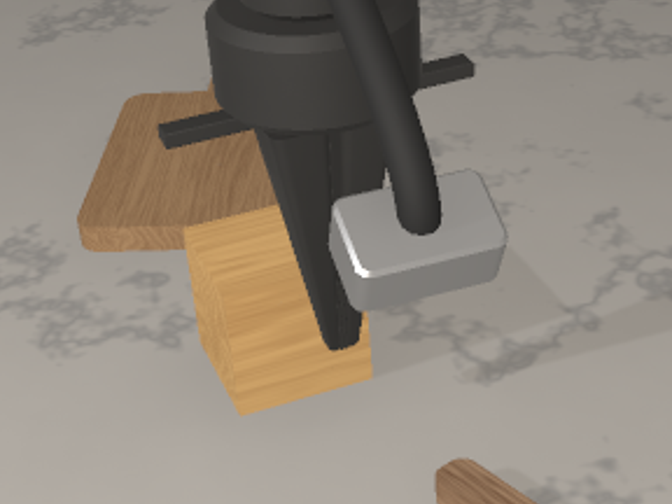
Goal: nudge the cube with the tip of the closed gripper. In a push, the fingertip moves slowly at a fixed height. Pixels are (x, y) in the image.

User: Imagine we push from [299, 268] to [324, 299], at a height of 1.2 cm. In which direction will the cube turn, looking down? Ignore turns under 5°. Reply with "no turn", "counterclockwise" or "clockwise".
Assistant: clockwise
